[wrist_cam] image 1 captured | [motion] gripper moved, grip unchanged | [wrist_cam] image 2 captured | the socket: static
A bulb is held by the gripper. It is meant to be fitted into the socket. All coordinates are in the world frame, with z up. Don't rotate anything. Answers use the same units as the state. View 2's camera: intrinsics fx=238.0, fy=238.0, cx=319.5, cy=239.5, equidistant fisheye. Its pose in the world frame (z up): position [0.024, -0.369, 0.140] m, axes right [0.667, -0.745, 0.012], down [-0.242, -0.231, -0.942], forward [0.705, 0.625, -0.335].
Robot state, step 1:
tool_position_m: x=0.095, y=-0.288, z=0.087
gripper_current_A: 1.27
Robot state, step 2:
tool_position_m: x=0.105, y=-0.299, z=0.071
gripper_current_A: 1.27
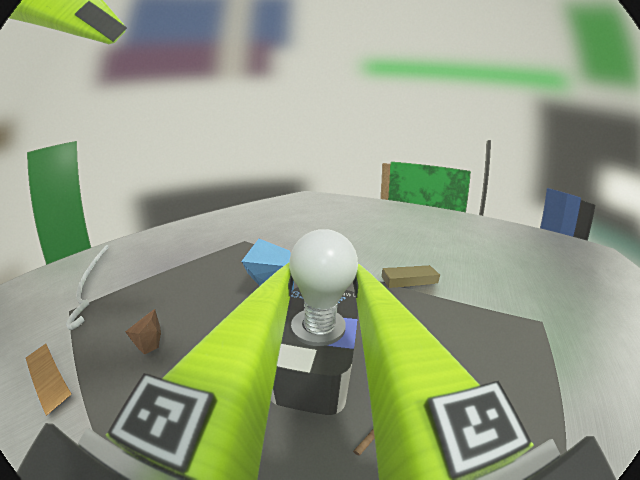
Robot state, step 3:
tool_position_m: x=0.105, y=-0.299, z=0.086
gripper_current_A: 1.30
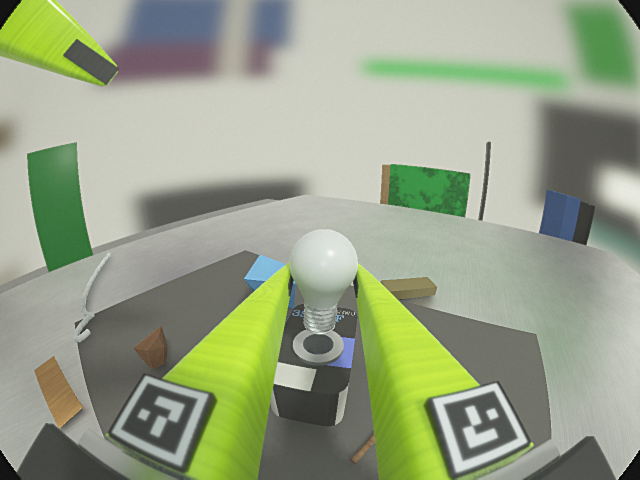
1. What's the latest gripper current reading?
1.30 A
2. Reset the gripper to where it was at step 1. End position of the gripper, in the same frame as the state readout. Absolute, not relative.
x=0.095, y=-0.288, z=0.087
